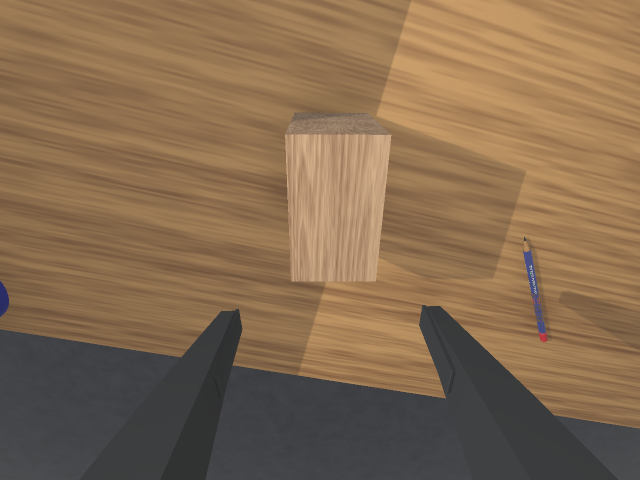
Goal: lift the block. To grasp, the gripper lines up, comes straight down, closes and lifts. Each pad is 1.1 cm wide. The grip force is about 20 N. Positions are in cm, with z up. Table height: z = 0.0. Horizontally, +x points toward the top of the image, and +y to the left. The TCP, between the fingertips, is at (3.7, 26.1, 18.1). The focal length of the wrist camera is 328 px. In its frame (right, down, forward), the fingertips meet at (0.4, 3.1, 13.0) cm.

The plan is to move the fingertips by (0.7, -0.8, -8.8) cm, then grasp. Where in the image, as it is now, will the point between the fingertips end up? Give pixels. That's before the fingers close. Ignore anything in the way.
(338, 212)

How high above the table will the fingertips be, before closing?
9.3 cm

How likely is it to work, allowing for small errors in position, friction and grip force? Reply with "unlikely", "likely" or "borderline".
borderline

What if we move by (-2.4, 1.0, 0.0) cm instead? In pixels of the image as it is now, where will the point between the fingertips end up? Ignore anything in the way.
(306, 360)

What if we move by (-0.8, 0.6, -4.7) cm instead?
(316, 267)

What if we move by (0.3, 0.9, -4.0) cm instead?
(308, 259)

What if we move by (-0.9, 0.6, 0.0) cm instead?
(315, 334)

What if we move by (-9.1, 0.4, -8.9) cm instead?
(319, 330)

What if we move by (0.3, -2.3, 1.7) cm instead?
(397, 345)

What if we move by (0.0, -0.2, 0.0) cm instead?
(335, 317)

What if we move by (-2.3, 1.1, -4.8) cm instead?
(306, 291)
